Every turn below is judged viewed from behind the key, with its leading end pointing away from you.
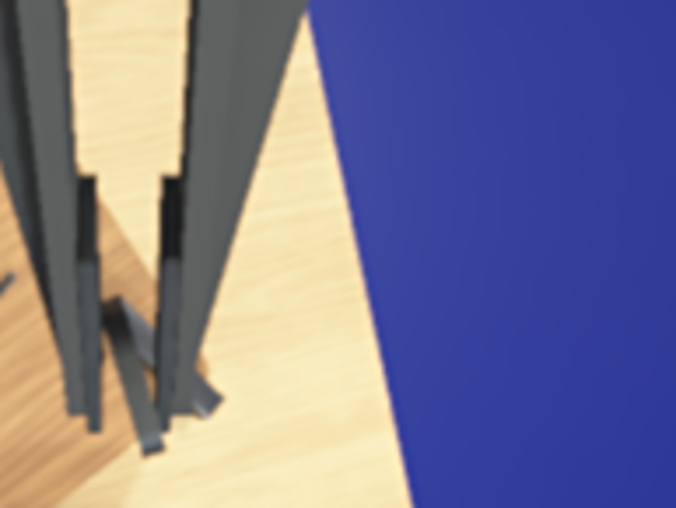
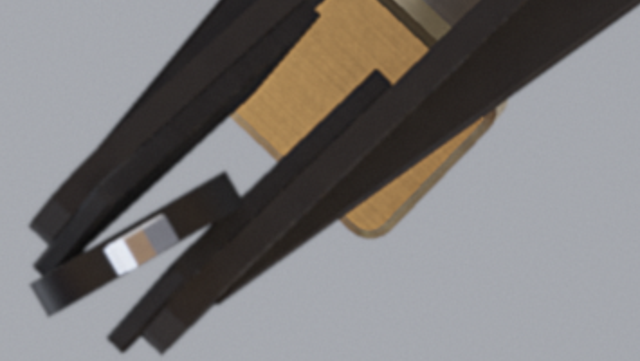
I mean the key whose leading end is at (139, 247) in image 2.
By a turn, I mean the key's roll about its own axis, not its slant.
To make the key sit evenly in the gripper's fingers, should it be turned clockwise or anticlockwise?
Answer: Clockwise
